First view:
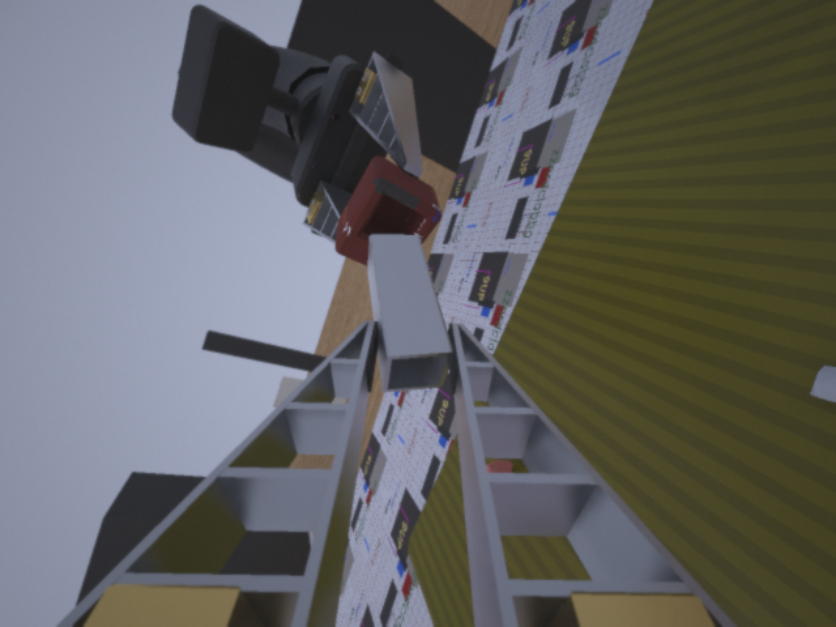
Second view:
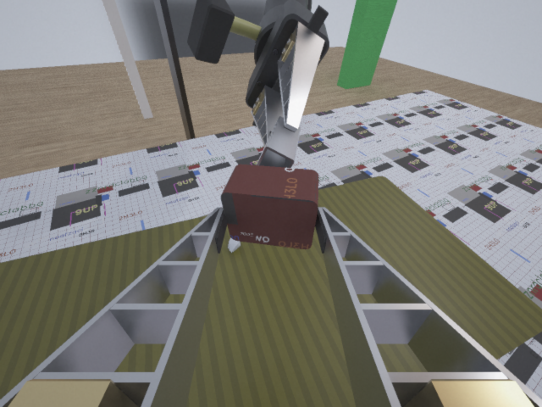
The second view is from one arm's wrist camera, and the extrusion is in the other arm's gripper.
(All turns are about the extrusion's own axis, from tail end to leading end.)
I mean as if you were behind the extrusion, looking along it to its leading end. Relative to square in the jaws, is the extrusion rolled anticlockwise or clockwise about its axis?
clockwise

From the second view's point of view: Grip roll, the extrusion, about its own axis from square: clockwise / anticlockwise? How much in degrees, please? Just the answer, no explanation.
anticlockwise, 7°
